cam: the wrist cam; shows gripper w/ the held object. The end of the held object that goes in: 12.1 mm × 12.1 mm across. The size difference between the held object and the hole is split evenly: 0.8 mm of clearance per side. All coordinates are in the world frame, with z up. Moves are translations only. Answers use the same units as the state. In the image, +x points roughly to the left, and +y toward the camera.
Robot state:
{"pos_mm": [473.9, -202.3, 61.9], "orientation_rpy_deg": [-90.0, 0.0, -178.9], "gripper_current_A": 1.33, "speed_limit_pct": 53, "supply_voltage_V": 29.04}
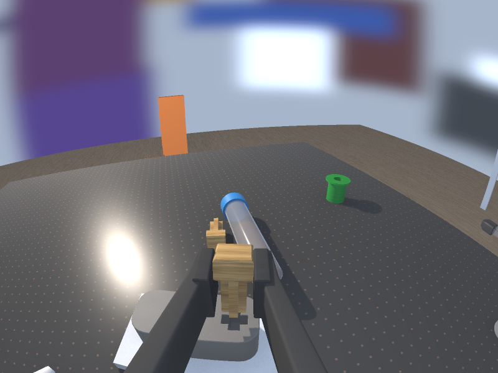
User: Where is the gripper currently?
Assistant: [473.9, -202.3, 61.9]
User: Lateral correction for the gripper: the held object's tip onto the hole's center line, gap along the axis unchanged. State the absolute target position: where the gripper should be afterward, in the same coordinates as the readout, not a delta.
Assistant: [474.0, -202.6, 61.9]
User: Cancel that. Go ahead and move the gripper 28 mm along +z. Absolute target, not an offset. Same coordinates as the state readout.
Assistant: [473.9, -202.3, 89.9]
